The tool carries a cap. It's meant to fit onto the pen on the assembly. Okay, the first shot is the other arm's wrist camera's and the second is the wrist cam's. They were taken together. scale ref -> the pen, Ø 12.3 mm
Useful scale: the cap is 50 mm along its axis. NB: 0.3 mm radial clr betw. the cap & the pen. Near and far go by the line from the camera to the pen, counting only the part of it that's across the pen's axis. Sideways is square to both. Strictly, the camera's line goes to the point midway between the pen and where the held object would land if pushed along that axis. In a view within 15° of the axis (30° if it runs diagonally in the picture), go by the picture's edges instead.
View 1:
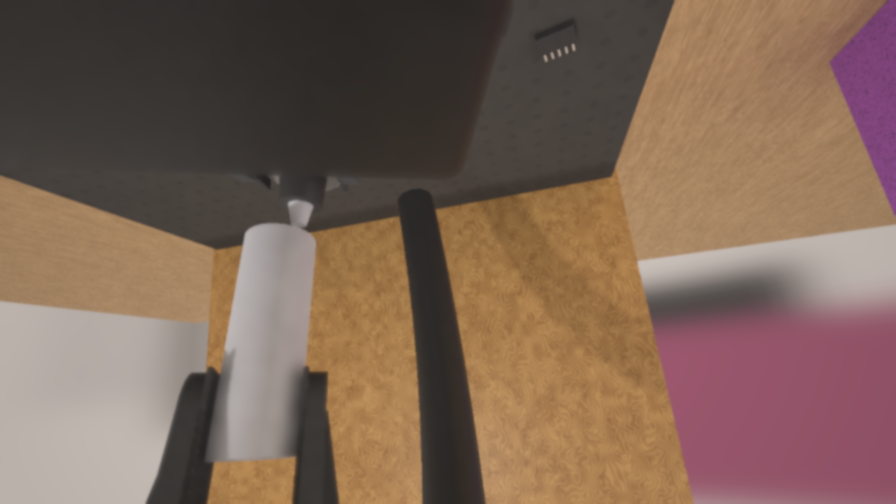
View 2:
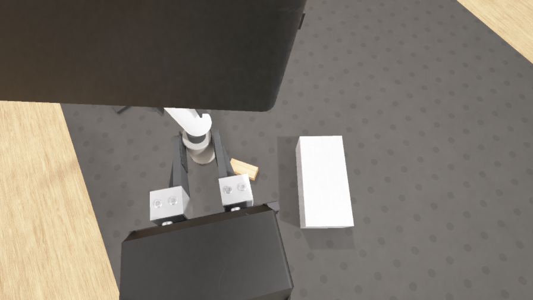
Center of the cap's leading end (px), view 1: [281, 240]
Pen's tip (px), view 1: [298, 225]
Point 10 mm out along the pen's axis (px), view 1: [294, 262]
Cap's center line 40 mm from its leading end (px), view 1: [259, 407]
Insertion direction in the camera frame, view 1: [0.00, -0.96, 0.27]
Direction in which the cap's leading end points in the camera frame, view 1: [-0.06, -0.89, 0.45]
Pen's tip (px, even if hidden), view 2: [192, 126]
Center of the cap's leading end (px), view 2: [197, 122]
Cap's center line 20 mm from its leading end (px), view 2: [189, 111]
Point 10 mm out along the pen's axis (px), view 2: [189, 118]
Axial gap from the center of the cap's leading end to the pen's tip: 4.4 mm
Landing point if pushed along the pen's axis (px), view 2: [198, 126]
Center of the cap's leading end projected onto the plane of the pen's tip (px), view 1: [283, 223]

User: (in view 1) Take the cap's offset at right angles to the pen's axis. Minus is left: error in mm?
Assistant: -3.7 mm

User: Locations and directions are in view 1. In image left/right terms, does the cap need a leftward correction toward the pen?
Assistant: No

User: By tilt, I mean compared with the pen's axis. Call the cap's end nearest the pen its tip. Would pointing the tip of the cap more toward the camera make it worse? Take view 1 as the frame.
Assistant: No

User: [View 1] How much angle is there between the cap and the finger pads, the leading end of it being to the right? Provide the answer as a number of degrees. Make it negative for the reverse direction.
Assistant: 0

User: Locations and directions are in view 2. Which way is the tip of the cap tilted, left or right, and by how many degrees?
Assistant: Right, 5 degrees

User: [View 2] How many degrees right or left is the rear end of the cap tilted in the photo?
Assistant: 5° left.

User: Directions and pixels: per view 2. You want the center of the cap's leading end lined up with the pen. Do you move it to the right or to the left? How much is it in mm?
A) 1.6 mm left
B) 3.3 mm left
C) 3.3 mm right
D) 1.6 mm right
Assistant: B
